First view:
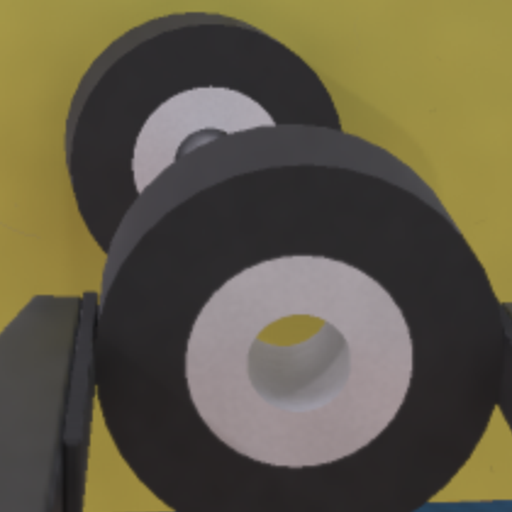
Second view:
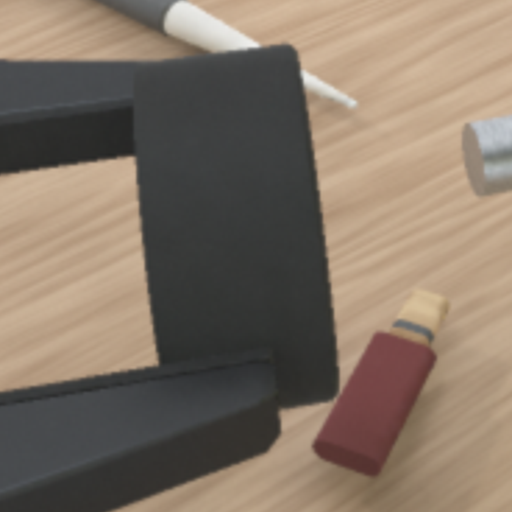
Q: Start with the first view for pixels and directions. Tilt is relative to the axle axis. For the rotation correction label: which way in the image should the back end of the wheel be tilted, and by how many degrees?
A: Right, 6°

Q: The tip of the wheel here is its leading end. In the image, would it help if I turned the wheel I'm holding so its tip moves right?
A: No

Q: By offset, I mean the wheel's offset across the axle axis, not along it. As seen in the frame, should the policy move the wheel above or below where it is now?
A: Above

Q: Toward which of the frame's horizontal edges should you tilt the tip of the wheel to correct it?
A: Toward the bottom edge

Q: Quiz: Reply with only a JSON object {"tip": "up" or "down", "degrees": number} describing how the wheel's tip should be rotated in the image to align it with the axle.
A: {"tip": "down", "degrees": 3}
